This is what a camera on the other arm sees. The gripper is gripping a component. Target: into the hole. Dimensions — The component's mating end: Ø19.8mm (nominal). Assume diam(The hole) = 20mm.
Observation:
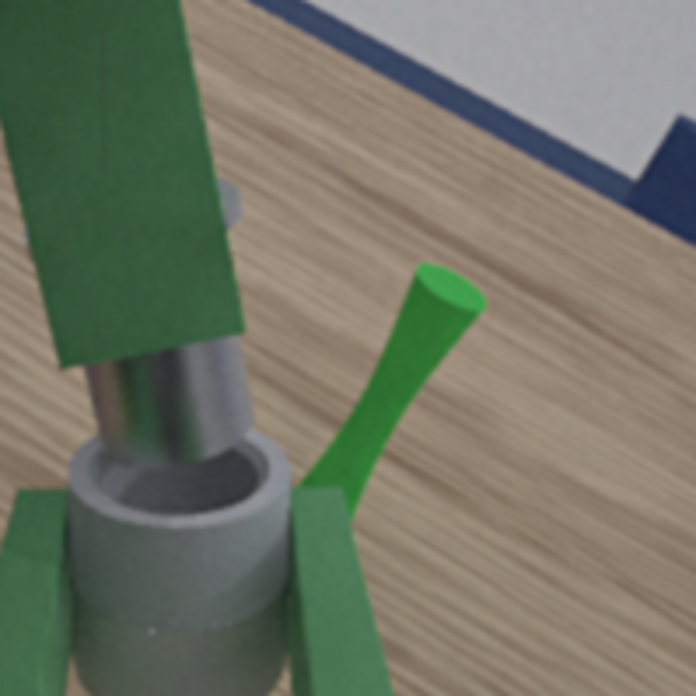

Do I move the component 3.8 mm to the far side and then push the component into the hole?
Not yet. That move goes the wrong way. Tilt the component's tail end 11 degrees right, pivoting on its leading end. Shift the component 3.8 mm to the near side. Then guide it straight in.
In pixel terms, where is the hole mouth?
x=179, y=467
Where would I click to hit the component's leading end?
x=177, y=427
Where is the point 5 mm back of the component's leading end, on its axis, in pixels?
x=170, y=392
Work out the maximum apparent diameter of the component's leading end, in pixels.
157
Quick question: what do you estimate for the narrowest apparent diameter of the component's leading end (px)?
72
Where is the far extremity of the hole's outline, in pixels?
x=178, y=429
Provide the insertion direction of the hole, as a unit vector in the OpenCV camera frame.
[0.00, 0.97, 0.26]
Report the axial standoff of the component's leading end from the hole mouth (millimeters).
3.4
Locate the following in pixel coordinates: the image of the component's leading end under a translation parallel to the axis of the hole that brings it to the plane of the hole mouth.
x=177, y=452
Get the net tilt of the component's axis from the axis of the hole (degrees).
11
